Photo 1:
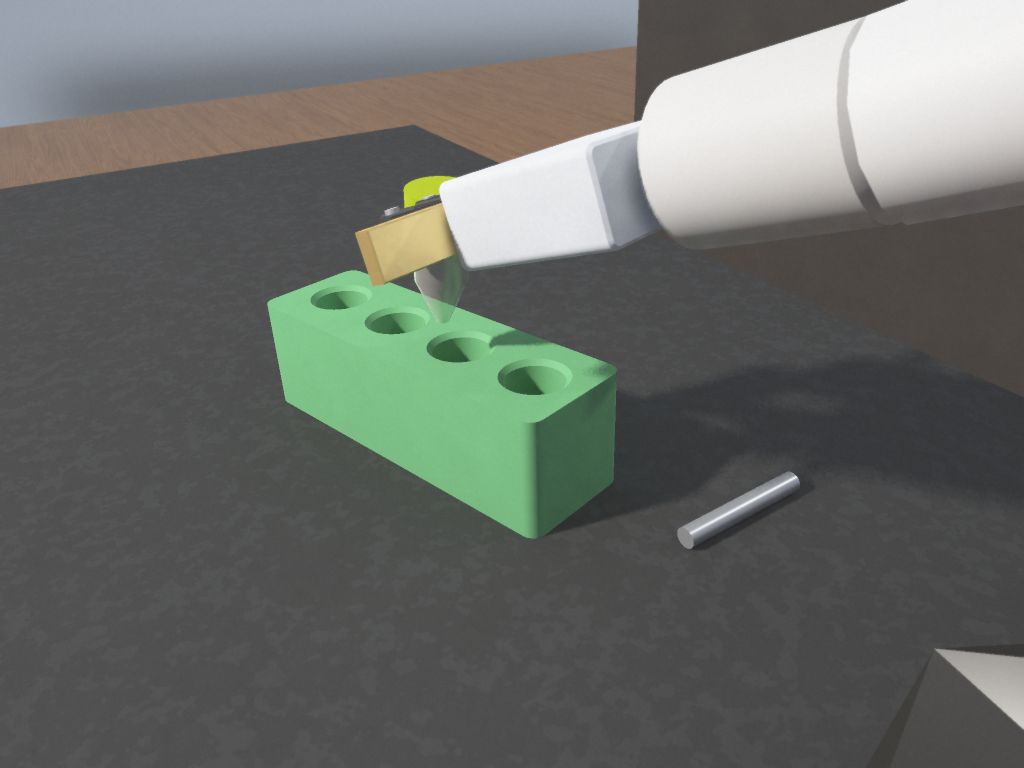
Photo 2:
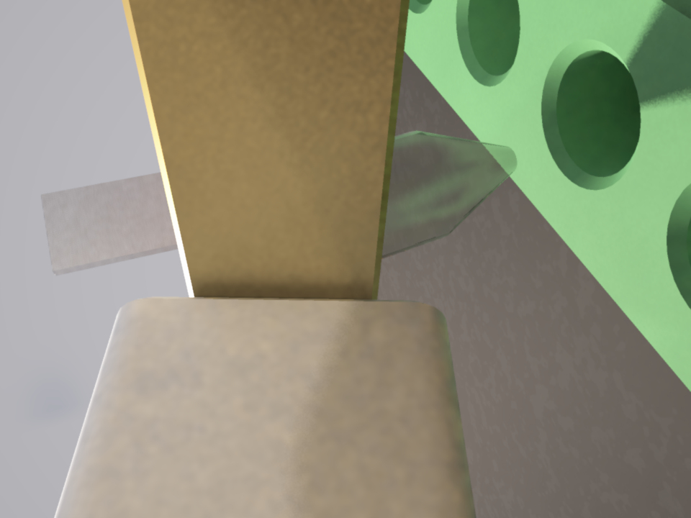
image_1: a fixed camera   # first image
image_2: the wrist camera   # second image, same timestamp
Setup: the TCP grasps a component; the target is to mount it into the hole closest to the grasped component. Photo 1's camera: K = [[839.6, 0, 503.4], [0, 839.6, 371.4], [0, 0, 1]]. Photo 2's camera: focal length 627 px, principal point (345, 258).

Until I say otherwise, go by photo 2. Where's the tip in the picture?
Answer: (508, 159)
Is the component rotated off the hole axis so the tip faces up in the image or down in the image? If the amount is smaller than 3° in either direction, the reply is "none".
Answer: Up
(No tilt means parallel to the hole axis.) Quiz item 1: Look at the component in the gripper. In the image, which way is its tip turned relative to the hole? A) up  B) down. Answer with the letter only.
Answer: A
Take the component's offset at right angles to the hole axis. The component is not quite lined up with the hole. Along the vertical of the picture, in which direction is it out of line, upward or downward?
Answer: Downward
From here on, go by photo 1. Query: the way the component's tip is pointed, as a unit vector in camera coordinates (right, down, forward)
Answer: [-0.01, 0.83, 0.56]
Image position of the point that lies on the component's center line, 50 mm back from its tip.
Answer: (438, 189)
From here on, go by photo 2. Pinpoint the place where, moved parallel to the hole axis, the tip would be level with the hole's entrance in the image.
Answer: (570, 146)
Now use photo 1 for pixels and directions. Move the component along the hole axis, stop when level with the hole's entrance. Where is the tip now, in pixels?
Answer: (445, 351)
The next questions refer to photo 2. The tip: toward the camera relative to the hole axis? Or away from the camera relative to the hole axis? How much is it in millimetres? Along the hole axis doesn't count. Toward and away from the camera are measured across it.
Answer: Away, 6 mm
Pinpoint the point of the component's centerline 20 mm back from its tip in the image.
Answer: (412, 189)
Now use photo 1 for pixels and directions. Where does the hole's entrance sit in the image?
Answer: (461, 345)
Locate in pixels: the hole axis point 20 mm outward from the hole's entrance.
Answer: (457, 297)
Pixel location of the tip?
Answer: (442, 320)
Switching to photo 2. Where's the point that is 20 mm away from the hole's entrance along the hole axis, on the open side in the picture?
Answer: (486, 136)
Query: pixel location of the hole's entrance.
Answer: (585, 117)
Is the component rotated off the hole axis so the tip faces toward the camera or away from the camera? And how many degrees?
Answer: Away, 2.8°
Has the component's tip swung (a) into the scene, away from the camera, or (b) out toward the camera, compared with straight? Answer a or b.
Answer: a
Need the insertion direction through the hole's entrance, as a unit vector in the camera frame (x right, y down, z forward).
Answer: [0.94, -0.23, 0.26]
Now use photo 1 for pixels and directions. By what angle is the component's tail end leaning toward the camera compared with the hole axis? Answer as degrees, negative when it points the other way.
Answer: +5.0
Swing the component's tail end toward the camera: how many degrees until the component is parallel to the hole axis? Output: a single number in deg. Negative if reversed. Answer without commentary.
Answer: -5.0
